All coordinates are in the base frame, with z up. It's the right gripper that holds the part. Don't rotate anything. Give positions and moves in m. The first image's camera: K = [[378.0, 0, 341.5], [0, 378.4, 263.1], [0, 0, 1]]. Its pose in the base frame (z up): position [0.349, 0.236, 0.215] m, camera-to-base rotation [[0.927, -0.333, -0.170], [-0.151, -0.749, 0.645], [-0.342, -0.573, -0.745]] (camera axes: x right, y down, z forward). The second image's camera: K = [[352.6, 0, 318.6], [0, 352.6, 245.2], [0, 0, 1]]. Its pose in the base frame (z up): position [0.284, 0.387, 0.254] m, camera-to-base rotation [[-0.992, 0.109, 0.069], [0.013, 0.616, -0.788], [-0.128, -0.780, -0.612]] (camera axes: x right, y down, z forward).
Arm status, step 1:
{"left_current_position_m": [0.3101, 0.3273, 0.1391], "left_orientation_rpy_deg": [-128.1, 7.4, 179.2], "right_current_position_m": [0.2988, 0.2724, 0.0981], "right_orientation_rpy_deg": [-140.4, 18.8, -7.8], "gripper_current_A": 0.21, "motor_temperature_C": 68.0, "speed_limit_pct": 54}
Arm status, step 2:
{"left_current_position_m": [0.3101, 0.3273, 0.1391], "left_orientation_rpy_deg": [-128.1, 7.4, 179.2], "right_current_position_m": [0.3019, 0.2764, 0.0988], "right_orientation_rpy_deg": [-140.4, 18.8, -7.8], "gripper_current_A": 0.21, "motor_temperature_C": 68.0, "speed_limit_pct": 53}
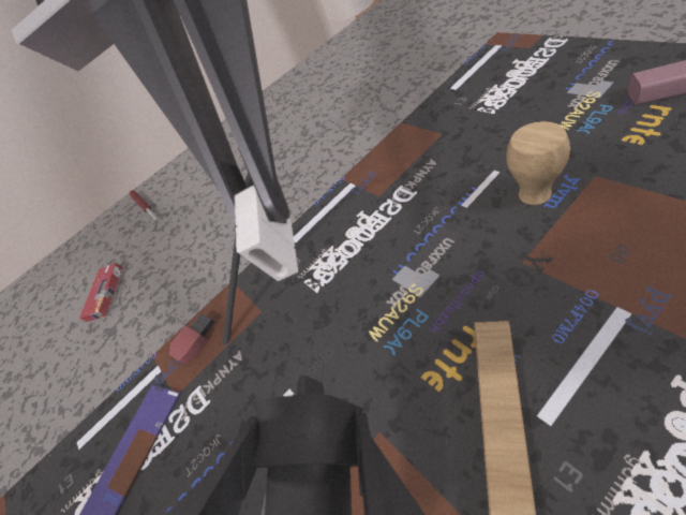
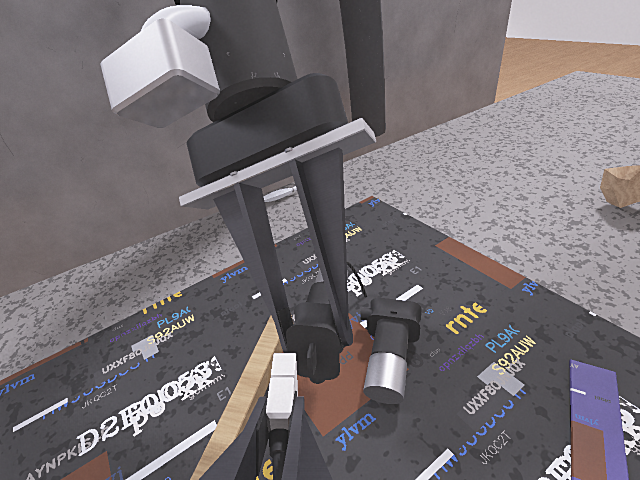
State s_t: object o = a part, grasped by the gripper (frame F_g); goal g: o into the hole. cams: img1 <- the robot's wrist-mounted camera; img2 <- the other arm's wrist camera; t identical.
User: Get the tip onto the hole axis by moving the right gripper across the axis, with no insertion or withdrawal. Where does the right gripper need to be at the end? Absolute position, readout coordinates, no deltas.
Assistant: [0.3057, 0.2732, 0.1303]
